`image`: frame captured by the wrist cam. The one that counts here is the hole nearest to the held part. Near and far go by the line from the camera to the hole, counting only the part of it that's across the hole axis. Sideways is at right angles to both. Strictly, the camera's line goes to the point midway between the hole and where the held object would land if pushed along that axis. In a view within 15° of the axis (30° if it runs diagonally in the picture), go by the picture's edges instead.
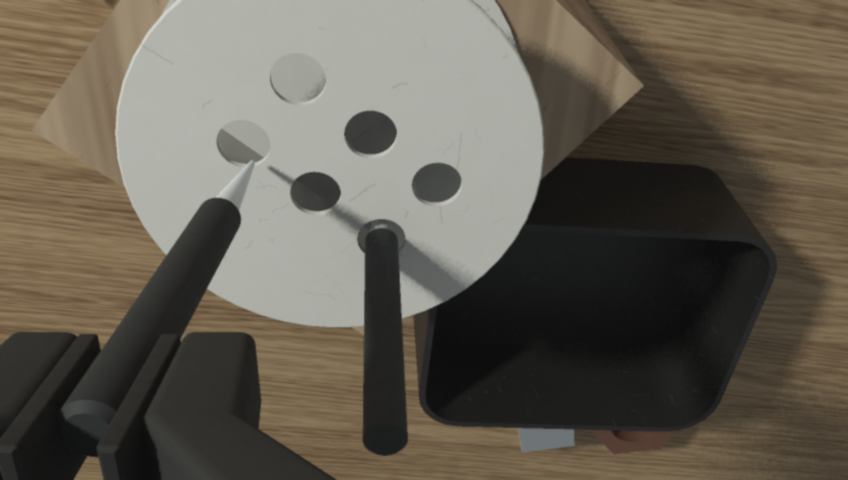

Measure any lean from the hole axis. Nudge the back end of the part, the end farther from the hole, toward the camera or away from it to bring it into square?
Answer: Away from it

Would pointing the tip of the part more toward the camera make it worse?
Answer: No

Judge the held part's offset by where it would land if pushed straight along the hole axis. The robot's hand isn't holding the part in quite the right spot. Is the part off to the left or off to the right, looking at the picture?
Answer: It's off to the right.

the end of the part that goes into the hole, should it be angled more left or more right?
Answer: left

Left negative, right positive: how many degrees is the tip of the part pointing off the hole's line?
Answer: 6°

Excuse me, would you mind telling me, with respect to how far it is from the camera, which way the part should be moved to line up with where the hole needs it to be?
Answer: Nearer the camera

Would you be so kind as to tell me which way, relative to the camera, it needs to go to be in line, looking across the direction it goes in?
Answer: Toward the camera

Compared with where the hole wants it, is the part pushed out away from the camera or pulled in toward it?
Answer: Pushed out
